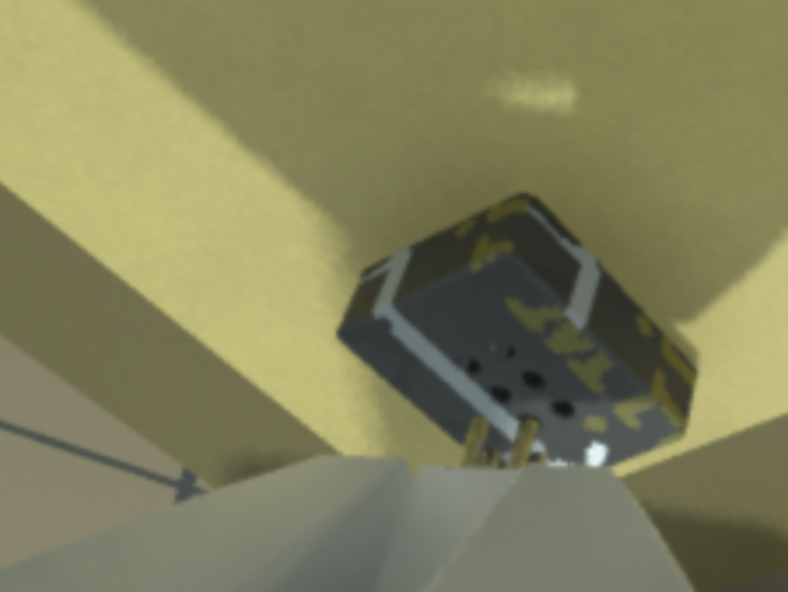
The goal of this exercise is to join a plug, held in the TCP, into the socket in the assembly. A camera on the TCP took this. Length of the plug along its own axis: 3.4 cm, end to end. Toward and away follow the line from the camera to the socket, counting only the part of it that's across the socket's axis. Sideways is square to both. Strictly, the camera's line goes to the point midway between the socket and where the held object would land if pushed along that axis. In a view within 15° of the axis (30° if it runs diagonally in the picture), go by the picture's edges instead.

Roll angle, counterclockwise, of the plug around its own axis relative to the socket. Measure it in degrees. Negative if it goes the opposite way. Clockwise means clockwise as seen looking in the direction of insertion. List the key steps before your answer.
Across its tip, its midline runs from [486, 455] to [545, 457]
Matched to the socket, that would run from [493, 465] to [538, 447]
So it's rolled about 30° clockwise
=> -30
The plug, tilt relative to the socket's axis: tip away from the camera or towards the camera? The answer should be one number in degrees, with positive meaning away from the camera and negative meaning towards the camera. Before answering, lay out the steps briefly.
If it were straight, the plug would be seen about 50° from end-on
It's seen about 50° from end-on
Its back end leans 50 - 50 = 0°
=> 0
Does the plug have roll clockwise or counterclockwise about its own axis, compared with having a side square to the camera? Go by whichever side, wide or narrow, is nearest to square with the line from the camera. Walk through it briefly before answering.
Across its tip, its midline runs from [486, 455] to [545, 457]
Square to the camera, that would run from [486, 447] to [545, 465]
So it's rolled about 23° counterclockwise
=> Counterclockwise
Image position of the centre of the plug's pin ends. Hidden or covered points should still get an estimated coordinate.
[516, 456]
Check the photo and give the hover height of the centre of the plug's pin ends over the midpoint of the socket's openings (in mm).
7.6 mm
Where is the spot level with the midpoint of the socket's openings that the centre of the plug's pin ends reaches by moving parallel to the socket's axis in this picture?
[537, 385]
